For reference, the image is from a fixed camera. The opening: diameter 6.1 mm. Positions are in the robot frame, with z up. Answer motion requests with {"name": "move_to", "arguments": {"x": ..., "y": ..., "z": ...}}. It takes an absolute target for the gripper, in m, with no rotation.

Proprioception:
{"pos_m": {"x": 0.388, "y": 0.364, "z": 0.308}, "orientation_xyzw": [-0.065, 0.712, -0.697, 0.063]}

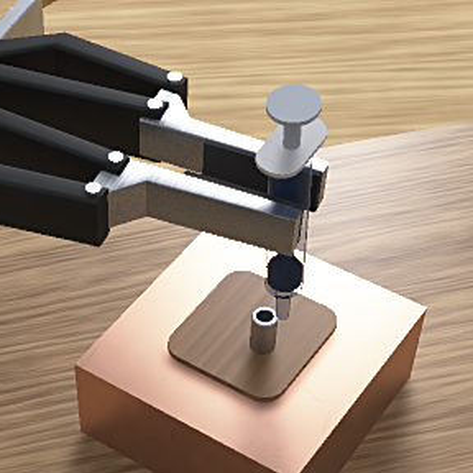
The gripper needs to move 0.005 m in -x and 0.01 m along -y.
{"name": "move_to", "arguments": {"x": 0.383, "y": 0.354, "z": 0.308}}
